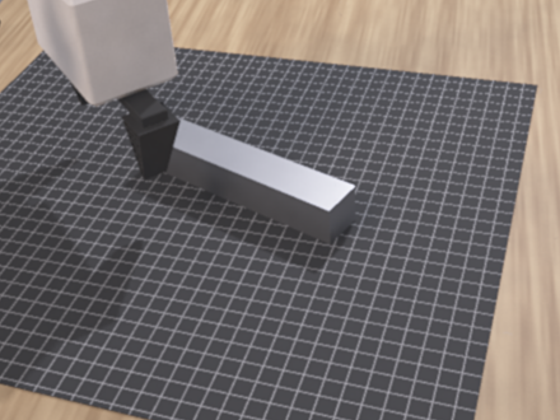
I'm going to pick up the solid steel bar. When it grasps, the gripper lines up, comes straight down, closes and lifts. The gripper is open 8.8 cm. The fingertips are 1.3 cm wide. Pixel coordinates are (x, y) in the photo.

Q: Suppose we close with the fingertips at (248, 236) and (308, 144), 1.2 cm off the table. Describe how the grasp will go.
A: It swings in the fingers, since they grip too far from its center of mass.
